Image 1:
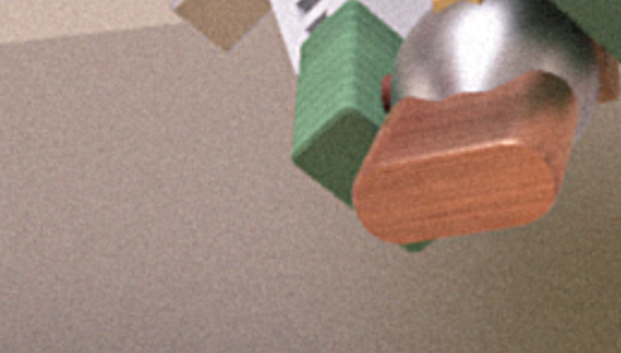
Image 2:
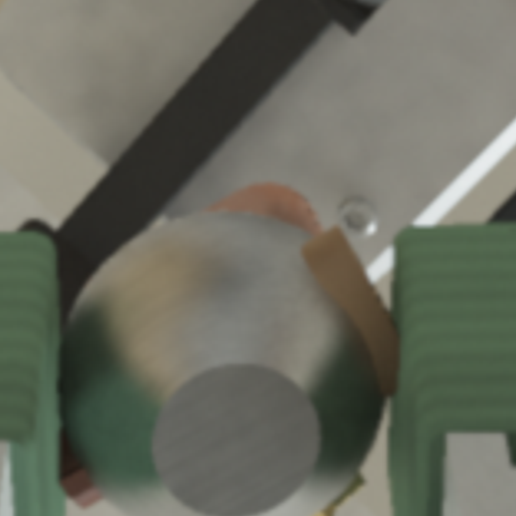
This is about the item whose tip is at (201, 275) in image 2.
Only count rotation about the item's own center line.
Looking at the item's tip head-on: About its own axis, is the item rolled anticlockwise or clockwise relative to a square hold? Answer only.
clockwise

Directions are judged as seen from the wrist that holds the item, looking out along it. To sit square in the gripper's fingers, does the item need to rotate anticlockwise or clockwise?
clockwise

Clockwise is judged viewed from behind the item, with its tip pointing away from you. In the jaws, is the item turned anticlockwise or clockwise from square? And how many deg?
28.9° anticlockwise
